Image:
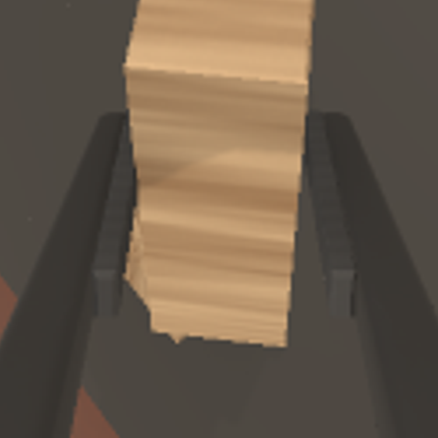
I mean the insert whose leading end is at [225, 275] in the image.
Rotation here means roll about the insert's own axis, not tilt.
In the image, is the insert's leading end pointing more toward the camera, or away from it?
away
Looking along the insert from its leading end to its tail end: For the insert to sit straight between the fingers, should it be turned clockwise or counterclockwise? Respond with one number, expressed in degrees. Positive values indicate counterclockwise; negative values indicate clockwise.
-7
